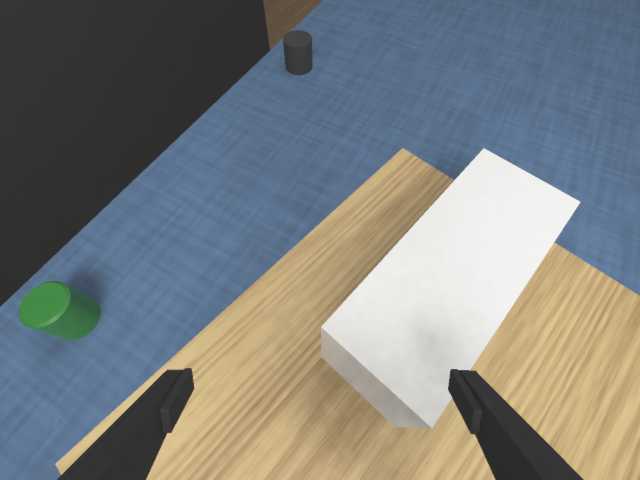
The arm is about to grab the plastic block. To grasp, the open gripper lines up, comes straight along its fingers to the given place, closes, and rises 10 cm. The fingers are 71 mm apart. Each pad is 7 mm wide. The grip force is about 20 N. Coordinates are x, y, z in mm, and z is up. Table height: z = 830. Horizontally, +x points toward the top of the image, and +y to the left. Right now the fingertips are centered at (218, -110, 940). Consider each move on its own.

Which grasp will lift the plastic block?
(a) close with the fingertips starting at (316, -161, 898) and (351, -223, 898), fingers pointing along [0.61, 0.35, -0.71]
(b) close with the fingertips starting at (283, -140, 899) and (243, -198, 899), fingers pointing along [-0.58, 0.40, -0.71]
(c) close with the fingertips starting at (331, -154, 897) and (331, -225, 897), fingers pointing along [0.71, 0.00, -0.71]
(b)
